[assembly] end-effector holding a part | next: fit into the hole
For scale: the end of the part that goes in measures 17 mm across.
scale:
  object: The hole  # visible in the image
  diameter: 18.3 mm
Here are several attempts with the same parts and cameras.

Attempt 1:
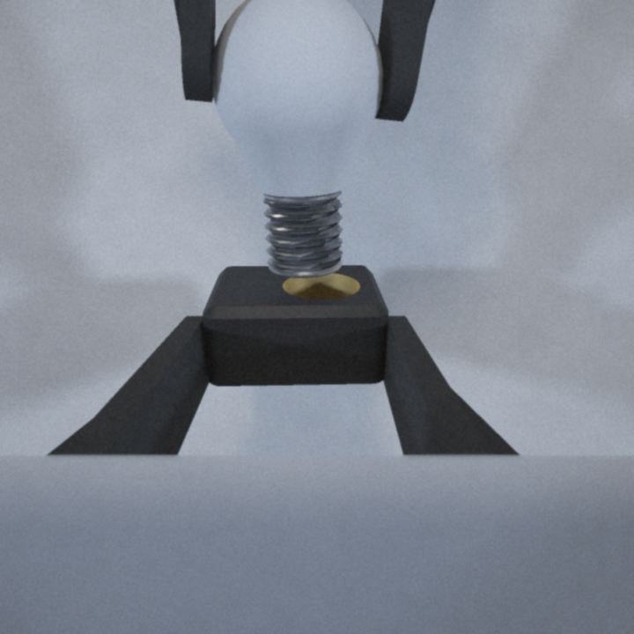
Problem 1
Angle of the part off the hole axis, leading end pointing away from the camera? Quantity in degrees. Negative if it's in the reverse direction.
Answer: 0.3

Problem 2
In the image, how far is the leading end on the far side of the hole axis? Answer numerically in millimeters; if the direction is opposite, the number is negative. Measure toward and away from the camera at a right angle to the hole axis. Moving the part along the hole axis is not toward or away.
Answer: -5.3

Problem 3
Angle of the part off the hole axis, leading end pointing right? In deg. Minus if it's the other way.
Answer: 2.0
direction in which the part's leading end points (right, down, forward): [0.03, 0.91, 0.41]

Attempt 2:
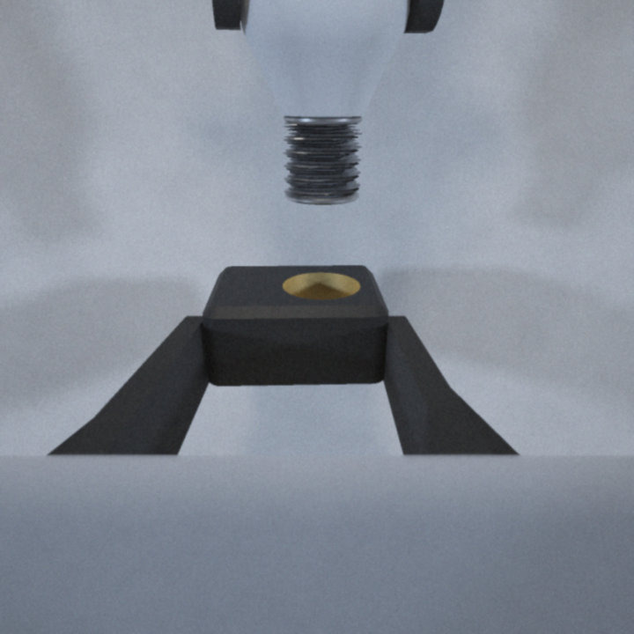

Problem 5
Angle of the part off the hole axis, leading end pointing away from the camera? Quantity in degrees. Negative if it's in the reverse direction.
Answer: 0.0

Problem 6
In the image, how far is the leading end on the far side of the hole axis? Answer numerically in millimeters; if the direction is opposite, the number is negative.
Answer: 0.0

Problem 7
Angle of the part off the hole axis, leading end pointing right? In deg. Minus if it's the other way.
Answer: 0.0
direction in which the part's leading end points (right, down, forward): [0.00, 0.91, 0.41]
